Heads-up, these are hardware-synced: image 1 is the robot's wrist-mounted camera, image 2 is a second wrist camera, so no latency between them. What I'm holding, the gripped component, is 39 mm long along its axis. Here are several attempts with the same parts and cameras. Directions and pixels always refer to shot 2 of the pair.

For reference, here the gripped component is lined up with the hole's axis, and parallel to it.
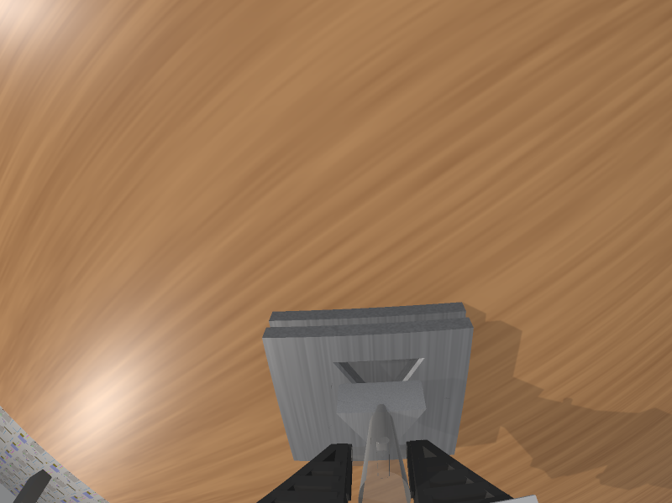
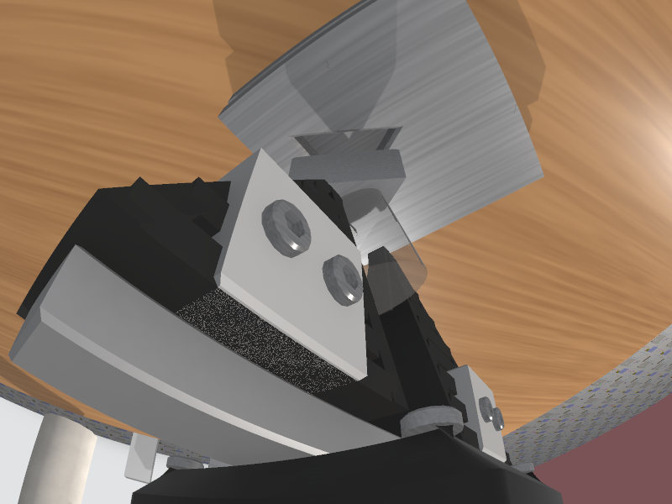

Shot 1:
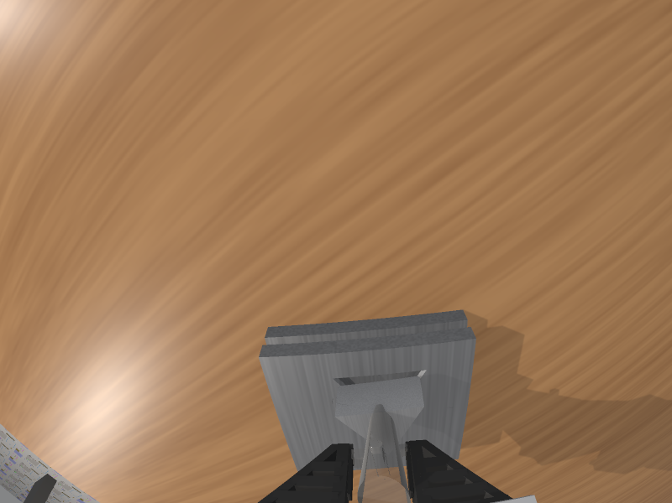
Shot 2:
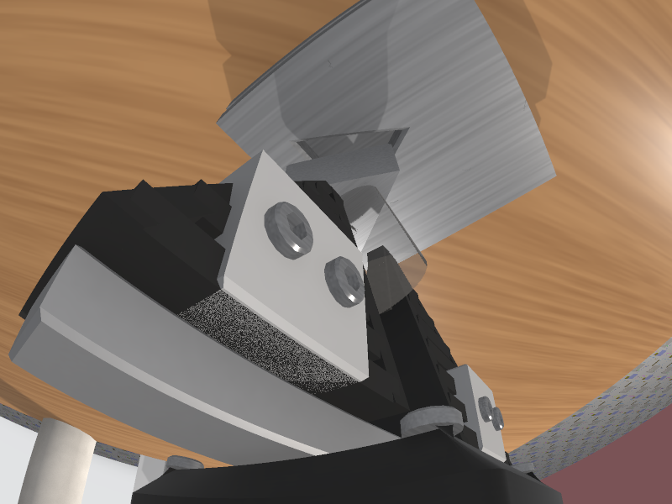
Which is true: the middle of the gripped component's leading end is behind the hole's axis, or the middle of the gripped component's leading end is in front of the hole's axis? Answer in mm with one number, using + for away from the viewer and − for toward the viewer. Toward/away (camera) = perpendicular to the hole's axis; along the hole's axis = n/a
1.6

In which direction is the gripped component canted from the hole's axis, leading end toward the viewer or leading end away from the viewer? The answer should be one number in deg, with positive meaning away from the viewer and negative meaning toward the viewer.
-2
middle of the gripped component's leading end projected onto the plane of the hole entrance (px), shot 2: (344, 169)

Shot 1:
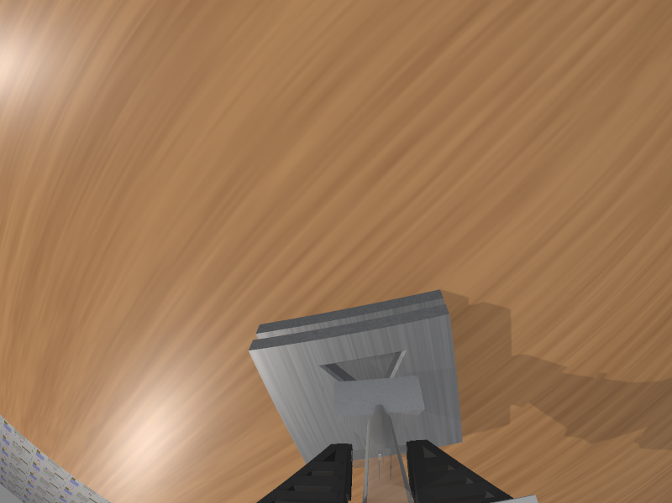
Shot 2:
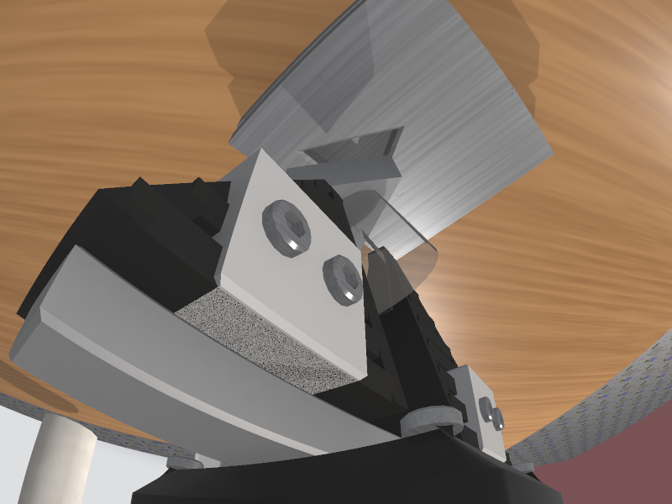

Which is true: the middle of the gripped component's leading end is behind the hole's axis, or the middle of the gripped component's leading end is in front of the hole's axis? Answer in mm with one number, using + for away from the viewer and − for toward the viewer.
-0.7

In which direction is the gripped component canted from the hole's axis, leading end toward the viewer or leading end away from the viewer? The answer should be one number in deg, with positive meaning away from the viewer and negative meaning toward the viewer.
7
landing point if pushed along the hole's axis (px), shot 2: (341, 162)

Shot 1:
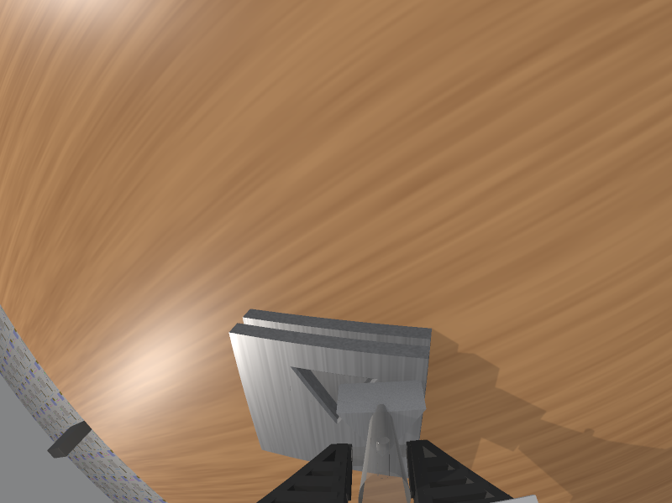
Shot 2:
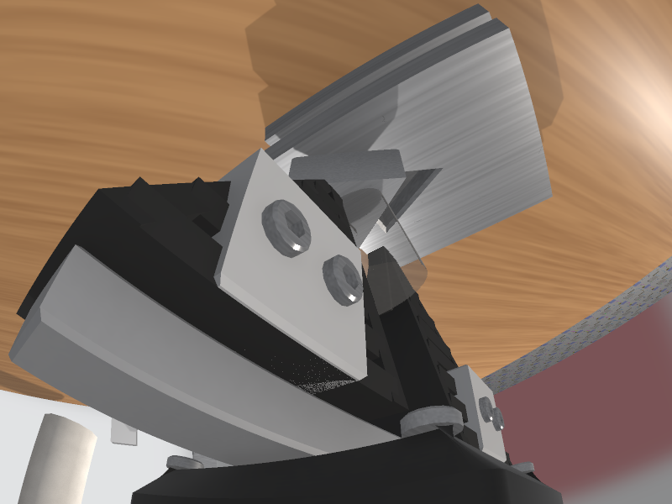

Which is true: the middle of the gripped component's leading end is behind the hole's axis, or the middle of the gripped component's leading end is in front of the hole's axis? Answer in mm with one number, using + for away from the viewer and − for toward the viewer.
-14.8

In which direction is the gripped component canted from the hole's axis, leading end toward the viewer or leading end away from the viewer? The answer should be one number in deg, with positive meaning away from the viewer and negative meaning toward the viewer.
12
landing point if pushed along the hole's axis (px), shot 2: (345, 167)
